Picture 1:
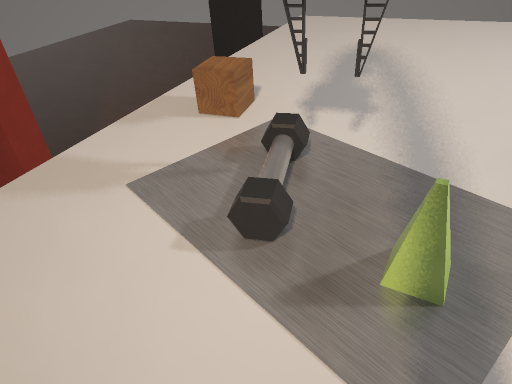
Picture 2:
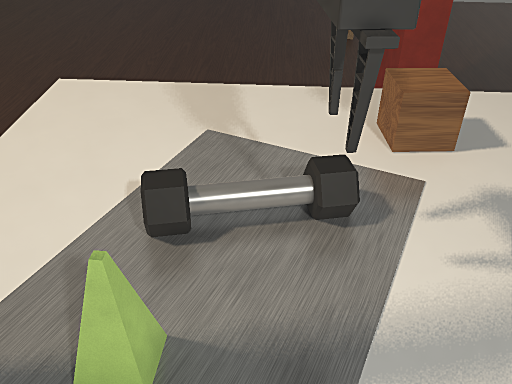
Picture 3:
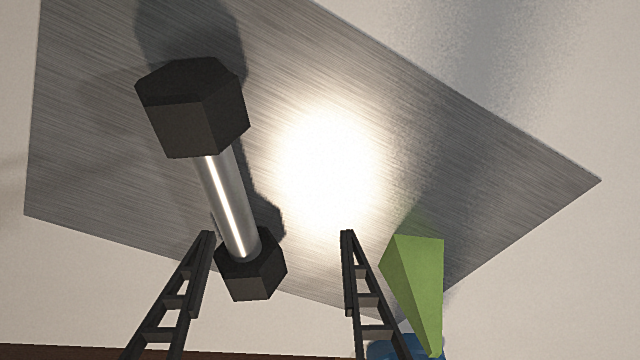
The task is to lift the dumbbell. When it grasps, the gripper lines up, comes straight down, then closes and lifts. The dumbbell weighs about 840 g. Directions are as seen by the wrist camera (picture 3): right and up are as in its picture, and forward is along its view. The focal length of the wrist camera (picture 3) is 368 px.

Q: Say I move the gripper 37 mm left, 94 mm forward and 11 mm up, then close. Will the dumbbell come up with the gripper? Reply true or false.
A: true
